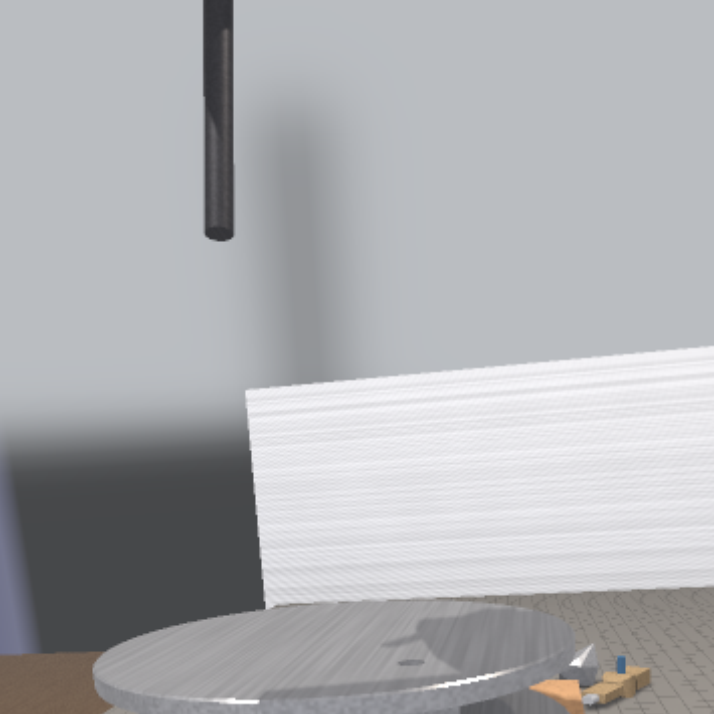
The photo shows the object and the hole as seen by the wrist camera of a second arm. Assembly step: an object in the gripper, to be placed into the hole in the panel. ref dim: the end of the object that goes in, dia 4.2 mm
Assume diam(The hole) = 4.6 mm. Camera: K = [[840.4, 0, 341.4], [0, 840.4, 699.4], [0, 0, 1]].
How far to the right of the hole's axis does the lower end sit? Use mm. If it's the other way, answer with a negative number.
-24.3
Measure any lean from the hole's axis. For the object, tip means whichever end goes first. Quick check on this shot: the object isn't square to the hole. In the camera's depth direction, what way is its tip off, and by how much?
Toward the camera, 12°
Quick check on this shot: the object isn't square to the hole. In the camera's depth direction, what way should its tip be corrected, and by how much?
Away from the camera, 12°
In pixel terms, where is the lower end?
x=219, y=234
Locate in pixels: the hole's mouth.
x=411, y=662
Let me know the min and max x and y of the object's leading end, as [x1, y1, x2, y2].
[204, 226, 233, 241]
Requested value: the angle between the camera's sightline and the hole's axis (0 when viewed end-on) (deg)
77°
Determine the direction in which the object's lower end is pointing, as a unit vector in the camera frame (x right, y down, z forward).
[0.00, 1.00, 0.05]
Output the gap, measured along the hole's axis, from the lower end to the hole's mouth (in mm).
64.4 mm
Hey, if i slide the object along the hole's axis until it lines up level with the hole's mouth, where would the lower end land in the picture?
x=261, y=674
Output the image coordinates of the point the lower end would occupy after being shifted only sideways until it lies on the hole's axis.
x=389, y=223
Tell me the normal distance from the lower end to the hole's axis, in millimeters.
24.3 mm
